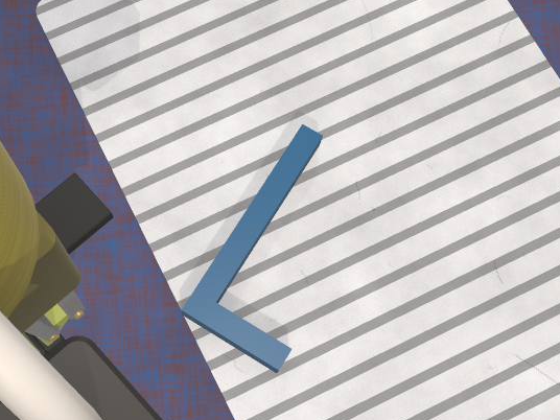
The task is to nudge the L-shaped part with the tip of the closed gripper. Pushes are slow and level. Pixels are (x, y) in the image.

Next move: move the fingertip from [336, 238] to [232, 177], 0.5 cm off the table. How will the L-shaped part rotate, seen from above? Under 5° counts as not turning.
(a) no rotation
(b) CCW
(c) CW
b
